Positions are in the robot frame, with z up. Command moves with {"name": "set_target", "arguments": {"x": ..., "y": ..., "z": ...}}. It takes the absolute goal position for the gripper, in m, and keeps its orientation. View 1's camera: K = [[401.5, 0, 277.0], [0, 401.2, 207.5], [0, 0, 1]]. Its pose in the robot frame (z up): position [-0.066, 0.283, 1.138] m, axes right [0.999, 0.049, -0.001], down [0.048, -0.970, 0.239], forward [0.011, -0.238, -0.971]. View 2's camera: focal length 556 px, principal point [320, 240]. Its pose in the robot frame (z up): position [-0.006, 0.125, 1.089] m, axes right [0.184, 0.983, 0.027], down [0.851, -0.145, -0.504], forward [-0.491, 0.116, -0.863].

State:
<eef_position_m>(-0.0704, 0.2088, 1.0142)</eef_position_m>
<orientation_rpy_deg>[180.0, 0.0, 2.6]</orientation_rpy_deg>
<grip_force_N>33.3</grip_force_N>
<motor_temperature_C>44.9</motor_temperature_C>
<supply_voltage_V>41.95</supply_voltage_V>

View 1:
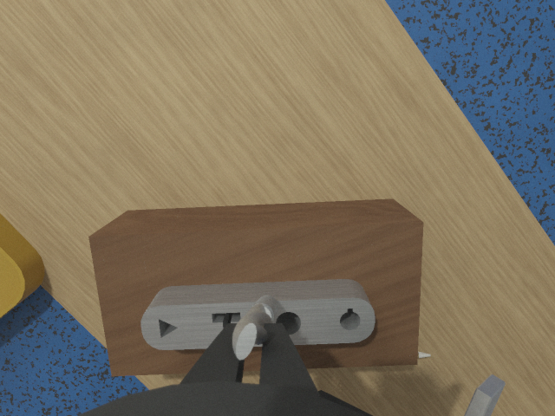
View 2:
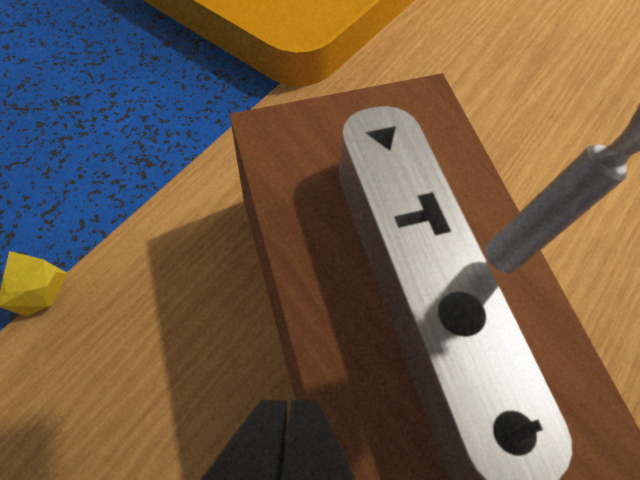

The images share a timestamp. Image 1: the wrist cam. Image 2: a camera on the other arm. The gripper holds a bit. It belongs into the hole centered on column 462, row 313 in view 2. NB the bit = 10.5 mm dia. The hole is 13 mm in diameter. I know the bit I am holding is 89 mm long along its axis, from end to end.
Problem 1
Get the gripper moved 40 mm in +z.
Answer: {"name": "set_target", "arguments": {"x": -0.0704, "y": 0.2088, "z": 1.0542}}
